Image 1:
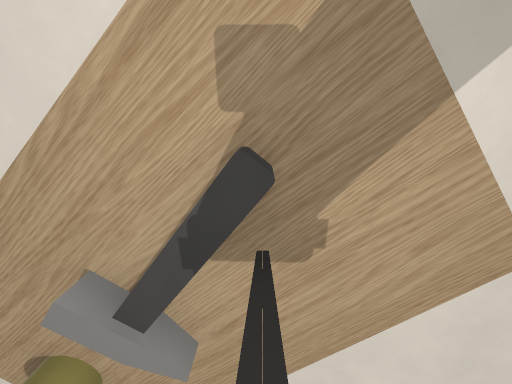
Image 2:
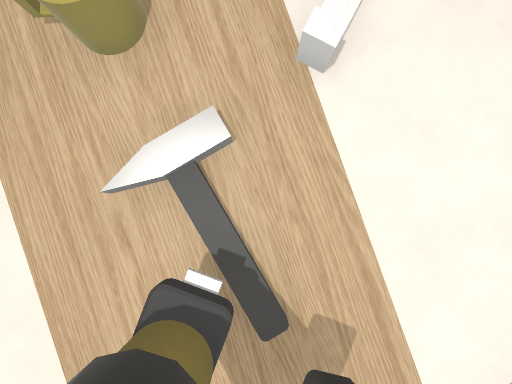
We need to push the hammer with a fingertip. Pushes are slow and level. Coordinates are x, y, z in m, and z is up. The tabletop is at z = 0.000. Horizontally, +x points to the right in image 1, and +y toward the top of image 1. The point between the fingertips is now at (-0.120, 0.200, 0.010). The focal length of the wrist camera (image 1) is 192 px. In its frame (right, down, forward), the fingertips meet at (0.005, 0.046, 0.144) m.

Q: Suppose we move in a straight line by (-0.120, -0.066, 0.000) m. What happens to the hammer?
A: It slides, and turns counterclockwise by about 30° (seen from above).

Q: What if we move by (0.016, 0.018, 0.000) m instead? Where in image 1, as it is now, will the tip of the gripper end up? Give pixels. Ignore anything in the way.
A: (285, 232)
